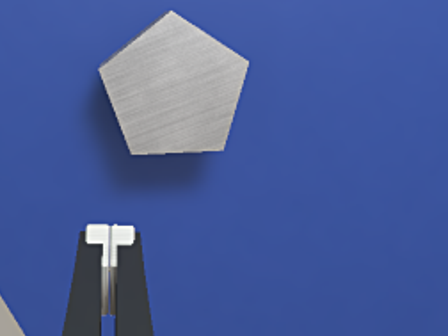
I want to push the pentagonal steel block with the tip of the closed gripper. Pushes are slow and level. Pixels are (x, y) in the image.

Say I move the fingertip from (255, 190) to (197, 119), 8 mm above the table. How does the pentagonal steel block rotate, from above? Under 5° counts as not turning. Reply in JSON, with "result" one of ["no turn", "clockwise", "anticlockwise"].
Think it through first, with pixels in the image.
In the image, it goes mostly up.
The center of mass is at (171, 85).
The push's line passes through the center of mass.
Pushing up, through the center of mass, slides it with almost no turn.
Answer: {"result": "no turn"}
